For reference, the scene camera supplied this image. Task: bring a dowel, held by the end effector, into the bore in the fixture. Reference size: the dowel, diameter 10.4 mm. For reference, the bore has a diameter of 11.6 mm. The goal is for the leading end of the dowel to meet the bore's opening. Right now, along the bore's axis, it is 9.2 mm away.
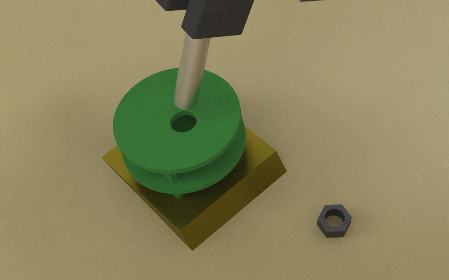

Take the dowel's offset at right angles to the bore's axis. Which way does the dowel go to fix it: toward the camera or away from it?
Toward the camera, 2.6 mm.
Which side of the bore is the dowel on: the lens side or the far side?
the far side
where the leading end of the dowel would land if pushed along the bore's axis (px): [188, 115]
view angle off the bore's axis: 39.2°
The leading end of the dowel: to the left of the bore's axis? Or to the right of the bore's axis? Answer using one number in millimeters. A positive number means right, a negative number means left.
+3.1
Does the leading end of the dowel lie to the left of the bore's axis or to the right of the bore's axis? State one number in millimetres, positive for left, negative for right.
-3.1
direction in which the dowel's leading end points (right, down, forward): [-0.17, 0.74, 0.65]
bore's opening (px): [183, 121]
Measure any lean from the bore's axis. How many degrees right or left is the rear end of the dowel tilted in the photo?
20.7° right.
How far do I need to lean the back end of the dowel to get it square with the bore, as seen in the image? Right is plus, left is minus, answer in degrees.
-20.7°
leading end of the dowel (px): [185, 101]
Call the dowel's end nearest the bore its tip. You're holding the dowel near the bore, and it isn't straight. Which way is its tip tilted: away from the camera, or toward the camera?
toward
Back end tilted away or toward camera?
away
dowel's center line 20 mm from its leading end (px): [192, 64]
